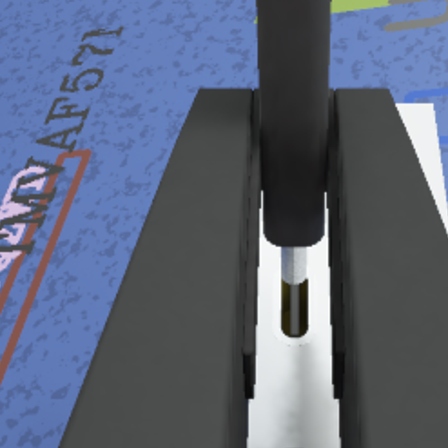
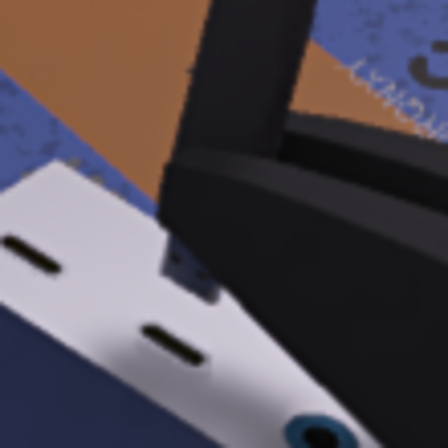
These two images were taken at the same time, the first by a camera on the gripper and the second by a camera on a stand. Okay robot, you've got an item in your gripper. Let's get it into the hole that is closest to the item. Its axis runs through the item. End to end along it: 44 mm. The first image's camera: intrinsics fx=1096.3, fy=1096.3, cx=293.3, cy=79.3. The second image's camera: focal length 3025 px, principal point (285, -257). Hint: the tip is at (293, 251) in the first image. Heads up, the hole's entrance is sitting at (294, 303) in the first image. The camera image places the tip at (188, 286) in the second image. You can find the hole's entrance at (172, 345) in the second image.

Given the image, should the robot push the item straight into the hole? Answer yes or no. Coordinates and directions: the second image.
Yes. It's lined up and straight, so guide it straight in.
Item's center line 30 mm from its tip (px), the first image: (293, 12)
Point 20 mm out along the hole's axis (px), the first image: (294, 170)
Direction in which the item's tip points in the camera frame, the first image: [0.00, 0.74, 0.67]
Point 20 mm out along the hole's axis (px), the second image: (210, 203)
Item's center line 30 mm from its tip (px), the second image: (247, 65)
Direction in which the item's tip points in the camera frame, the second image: [-0.22, 0.87, 0.44]
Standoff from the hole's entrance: 9 mm
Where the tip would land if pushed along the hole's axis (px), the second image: (173, 345)
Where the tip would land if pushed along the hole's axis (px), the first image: (293, 304)
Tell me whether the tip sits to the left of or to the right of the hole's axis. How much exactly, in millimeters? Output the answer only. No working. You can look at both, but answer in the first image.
0 mm
